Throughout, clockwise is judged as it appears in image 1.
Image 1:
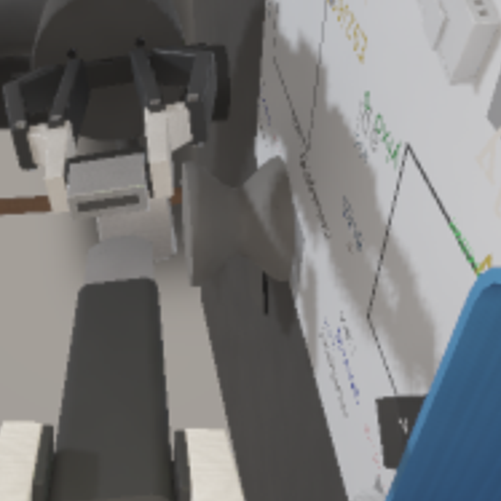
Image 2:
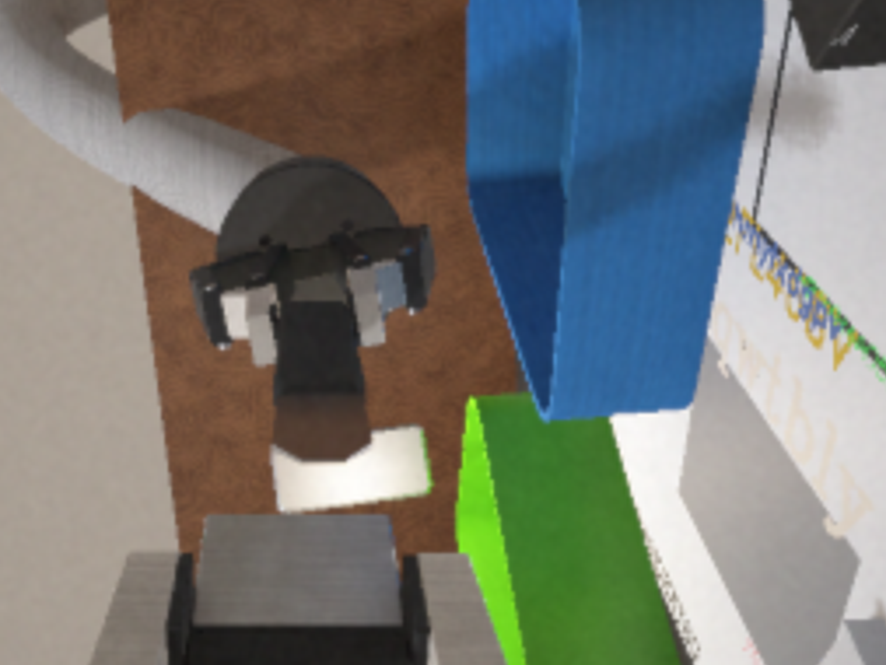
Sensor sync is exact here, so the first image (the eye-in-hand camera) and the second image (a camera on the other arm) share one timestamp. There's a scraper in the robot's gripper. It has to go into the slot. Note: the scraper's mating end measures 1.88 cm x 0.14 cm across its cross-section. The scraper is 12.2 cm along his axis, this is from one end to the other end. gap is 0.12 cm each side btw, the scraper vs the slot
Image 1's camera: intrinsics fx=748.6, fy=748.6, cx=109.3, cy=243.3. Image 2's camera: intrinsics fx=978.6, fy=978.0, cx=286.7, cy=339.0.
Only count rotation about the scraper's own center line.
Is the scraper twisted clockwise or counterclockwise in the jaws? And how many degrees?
Counterclockwise, 10°

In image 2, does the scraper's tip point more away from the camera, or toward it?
Toward

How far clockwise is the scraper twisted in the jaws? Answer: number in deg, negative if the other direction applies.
-10
